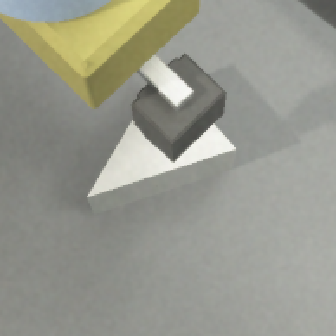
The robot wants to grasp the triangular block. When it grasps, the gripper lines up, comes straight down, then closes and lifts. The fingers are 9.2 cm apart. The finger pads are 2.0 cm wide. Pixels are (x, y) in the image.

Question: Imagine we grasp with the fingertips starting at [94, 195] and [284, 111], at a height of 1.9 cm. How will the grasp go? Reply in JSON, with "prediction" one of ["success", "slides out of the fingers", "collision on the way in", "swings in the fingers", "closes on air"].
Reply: {"prediction": "collision on the way in"}
